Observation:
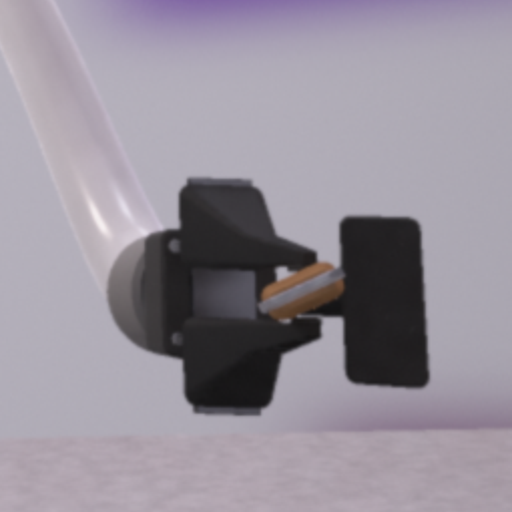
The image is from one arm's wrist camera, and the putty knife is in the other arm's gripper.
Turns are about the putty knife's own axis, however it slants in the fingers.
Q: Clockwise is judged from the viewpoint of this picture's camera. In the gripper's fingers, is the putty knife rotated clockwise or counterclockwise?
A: Counterclockwise
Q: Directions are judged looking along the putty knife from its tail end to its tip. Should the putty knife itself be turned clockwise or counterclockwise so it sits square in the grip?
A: Counterclockwise
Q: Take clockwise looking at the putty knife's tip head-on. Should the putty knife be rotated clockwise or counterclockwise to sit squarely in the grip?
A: Clockwise
